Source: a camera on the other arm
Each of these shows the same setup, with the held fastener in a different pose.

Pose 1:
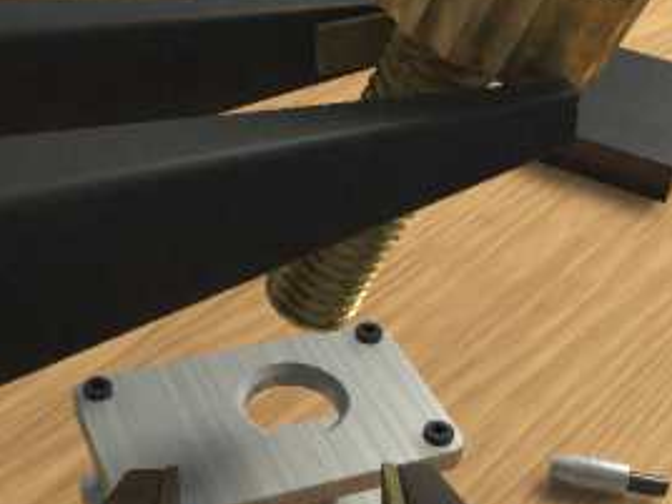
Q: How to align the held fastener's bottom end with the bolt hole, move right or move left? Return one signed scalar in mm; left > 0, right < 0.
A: +1.2
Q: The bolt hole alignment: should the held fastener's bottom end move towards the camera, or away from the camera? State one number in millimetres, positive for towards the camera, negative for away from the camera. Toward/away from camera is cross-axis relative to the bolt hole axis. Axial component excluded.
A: +1.6
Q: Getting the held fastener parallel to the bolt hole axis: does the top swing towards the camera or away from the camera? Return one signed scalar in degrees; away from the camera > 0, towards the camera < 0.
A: +6
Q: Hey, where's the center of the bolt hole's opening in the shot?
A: (292, 399)
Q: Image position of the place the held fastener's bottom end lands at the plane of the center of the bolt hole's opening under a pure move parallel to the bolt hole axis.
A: (298, 394)

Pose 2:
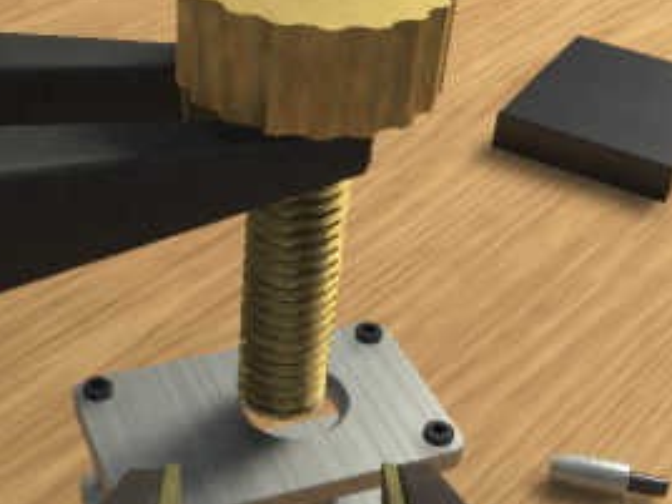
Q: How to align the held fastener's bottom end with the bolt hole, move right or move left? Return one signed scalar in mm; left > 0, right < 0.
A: -2.8
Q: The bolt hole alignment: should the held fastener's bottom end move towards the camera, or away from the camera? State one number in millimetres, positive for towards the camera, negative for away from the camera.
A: -2.5
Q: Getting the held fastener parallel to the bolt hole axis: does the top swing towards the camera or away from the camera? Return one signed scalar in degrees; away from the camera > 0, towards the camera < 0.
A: -1
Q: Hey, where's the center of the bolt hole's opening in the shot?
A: (292, 399)
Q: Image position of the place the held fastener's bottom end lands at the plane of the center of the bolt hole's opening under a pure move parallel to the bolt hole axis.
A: (279, 405)

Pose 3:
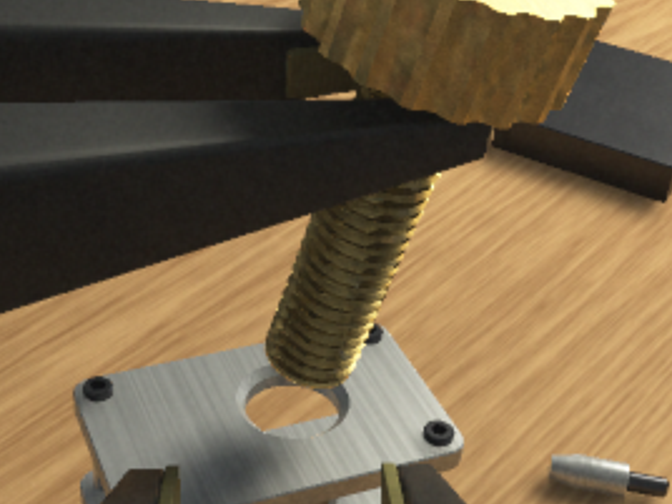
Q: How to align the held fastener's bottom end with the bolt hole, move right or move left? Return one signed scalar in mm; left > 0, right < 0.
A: +2.5
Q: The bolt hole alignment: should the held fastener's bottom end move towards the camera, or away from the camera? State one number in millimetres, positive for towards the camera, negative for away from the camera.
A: -5.2
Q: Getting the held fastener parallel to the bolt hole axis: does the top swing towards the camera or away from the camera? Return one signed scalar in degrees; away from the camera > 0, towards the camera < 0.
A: +2
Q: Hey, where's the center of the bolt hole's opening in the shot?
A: (292, 399)
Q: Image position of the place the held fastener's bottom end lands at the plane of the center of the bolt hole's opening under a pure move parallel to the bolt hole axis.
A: (302, 415)

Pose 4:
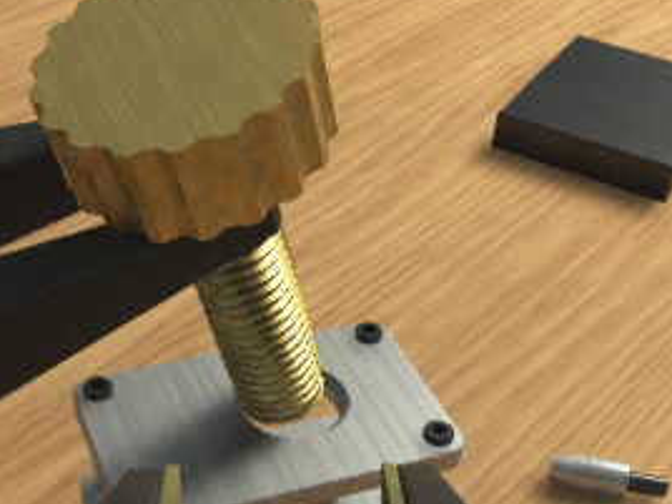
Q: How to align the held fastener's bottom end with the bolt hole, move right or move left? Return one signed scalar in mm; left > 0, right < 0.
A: -2.6
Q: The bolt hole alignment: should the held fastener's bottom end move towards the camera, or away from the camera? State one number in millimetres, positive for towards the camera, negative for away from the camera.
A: -0.9
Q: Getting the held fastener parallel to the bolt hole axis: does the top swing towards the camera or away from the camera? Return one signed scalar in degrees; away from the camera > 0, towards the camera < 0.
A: +14
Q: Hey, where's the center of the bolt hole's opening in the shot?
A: (292, 399)
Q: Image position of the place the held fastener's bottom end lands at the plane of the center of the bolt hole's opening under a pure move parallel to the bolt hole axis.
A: (280, 400)

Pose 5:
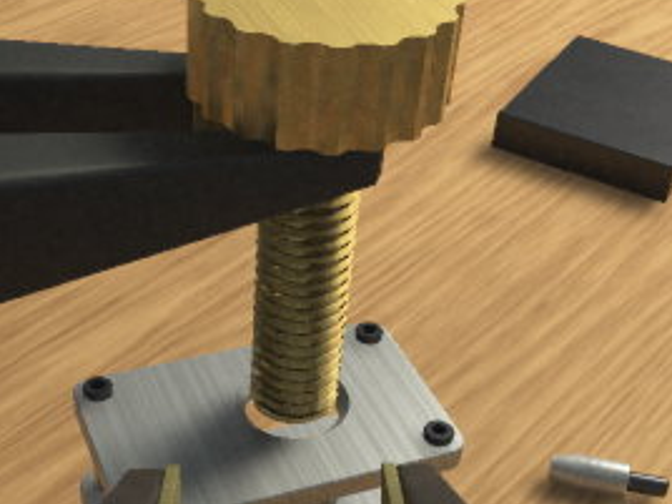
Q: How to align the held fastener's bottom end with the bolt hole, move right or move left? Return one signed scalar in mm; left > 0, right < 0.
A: 0.0
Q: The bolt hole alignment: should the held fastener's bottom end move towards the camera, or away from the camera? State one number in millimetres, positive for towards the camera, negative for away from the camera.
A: 0.0
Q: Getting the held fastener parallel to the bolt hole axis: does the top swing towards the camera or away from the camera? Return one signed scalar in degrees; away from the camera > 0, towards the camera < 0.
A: 0
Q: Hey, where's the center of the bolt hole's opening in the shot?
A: (292, 399)
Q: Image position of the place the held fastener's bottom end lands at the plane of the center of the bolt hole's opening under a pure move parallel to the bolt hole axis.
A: (292, 399)

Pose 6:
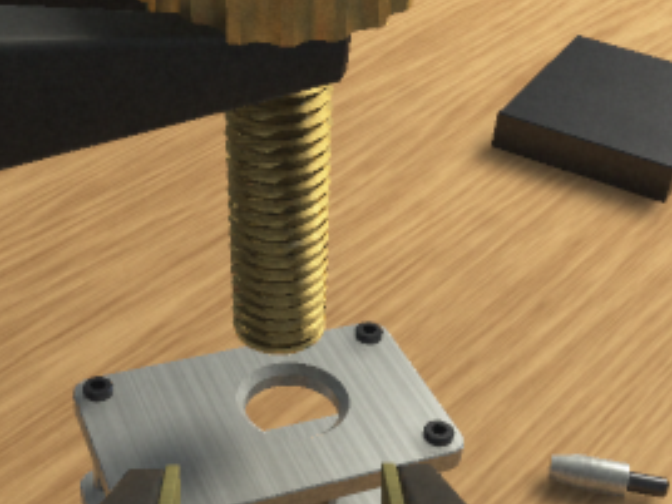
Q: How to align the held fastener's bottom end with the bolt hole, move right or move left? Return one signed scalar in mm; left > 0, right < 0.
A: -4.1
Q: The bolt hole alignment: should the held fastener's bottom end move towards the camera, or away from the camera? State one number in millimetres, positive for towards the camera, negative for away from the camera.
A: -1.8
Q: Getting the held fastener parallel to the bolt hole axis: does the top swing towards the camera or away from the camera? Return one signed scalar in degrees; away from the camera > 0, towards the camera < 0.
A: +1
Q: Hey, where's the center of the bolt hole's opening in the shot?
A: (292, 399)
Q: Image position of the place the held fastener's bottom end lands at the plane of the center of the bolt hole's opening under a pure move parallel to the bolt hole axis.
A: (274, 402)

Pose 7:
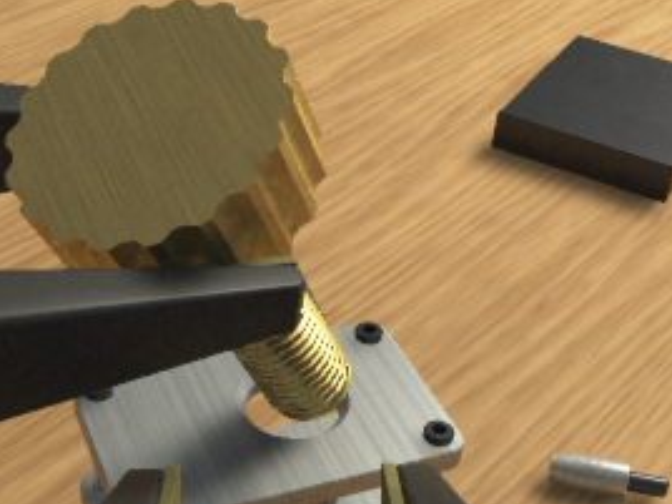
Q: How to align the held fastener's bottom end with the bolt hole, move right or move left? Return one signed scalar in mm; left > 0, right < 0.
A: +3.3
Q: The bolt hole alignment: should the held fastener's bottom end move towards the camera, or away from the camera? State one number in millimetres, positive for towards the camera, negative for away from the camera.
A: +0.8
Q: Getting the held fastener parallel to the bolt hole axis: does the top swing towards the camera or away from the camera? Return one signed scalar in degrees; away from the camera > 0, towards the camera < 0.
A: +24
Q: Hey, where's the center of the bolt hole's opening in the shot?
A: (292, 399)
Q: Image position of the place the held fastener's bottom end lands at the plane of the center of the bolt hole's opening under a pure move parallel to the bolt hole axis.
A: (307, 398)

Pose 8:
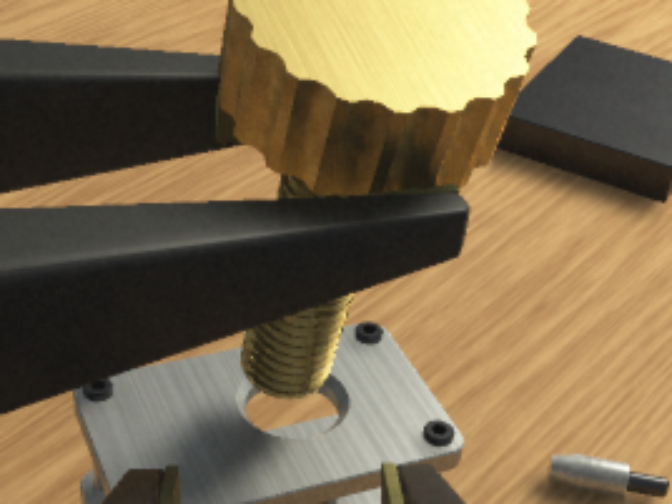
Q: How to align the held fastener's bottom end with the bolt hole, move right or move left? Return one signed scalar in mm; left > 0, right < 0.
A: -2.5
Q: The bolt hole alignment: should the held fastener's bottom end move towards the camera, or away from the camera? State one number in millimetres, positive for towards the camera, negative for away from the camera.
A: -1.1
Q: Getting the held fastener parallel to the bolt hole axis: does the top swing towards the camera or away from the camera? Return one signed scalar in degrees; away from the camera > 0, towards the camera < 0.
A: +13
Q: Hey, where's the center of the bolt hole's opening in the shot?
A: (292, 399)
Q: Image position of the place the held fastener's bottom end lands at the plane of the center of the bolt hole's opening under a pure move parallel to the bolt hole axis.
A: (281, 401)
